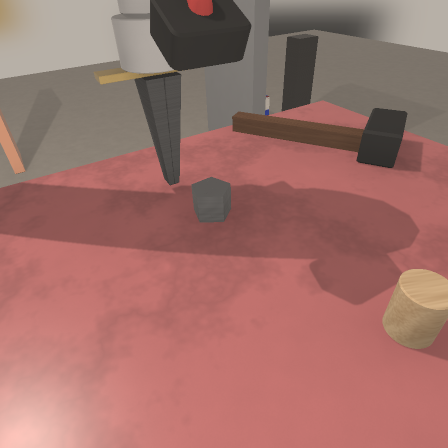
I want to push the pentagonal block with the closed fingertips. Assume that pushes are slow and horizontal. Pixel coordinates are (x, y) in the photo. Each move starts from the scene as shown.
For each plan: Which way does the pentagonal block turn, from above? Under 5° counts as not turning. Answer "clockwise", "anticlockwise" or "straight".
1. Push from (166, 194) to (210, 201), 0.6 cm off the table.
clockwise
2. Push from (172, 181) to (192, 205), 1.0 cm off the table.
anticlockwise
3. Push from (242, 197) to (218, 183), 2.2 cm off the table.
anticlockwise
